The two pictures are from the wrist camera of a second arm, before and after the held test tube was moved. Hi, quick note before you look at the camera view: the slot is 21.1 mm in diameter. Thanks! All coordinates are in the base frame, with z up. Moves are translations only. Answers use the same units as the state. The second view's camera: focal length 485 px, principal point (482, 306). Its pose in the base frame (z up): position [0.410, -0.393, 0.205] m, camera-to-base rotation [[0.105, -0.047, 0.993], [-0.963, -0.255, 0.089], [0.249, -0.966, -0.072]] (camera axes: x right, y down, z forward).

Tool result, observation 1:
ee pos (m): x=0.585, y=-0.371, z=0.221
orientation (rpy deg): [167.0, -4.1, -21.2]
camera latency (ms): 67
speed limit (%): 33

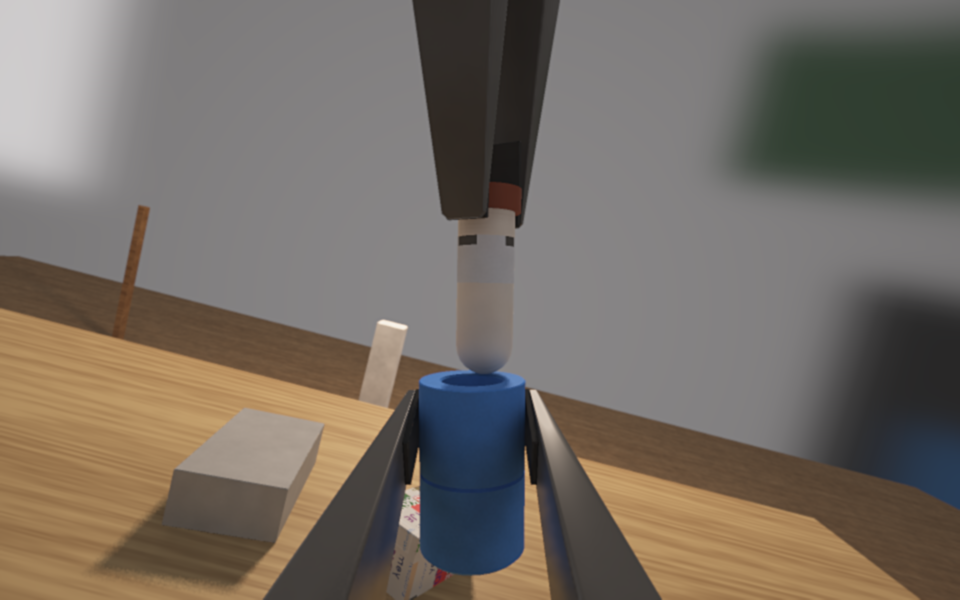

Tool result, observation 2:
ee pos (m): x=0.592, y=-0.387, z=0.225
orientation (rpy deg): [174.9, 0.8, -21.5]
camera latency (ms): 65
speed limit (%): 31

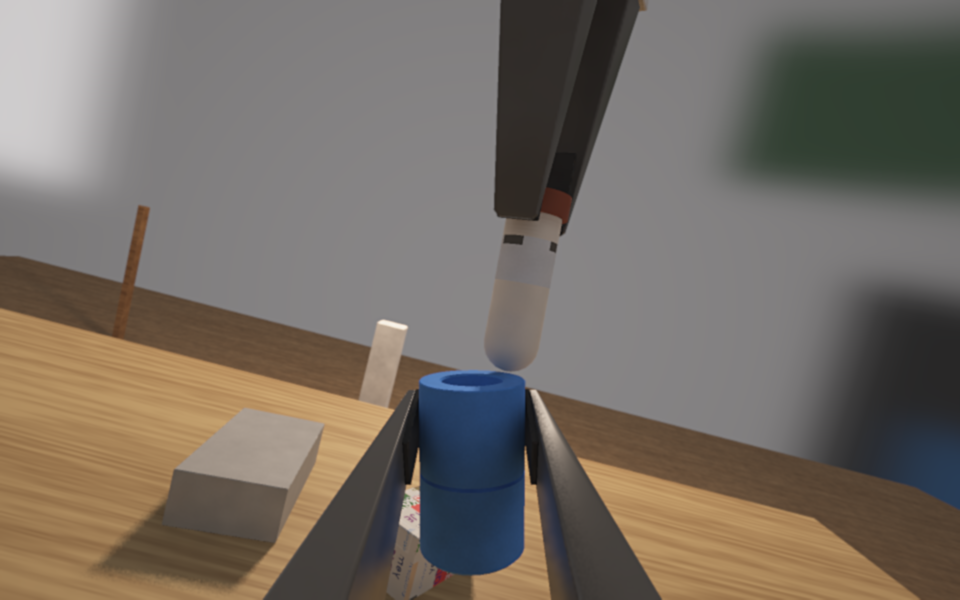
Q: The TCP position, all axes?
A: x=0.592, y=-0.387, z=0.225
